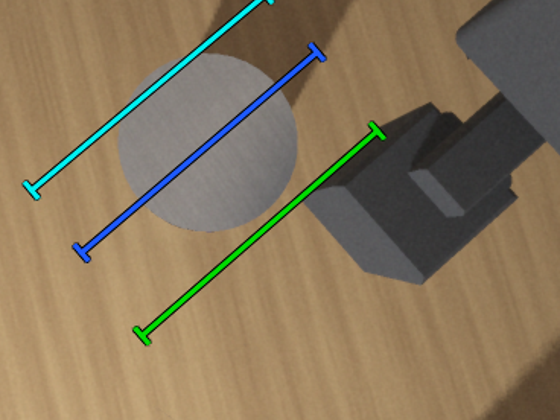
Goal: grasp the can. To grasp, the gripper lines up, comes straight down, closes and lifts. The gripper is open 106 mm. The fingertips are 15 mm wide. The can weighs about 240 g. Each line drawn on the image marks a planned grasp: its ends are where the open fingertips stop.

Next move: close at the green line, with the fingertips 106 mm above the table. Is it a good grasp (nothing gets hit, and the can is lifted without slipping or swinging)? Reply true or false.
false
